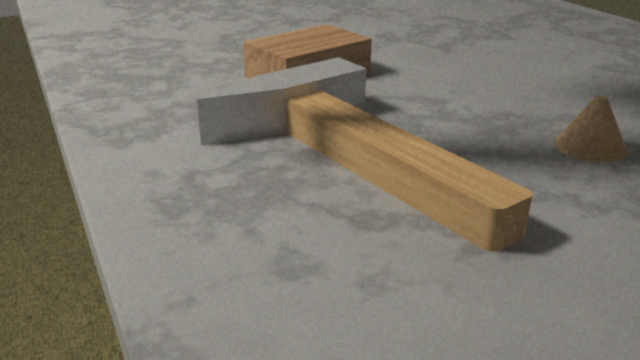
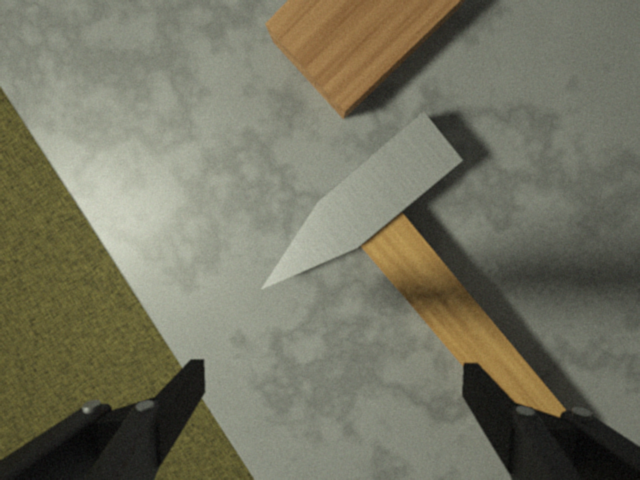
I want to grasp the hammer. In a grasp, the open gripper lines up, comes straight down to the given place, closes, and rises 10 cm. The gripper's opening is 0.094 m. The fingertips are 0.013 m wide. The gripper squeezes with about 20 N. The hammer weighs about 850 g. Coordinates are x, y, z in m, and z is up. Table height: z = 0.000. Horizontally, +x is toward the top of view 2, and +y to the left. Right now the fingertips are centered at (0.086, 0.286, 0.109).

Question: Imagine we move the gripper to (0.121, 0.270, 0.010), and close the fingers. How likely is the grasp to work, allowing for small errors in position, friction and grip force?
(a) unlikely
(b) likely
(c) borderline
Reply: a

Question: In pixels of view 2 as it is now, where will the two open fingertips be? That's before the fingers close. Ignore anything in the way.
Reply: (278, 242) and (441, 242)

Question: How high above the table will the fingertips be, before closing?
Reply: 0.010 m

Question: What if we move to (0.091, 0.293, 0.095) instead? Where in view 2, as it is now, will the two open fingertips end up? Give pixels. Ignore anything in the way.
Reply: (195, 347) and (432, 349)

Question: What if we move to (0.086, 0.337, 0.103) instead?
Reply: (77, 366) and (320, 369)

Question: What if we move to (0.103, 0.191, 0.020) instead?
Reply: (418, 277) and (588, 278)
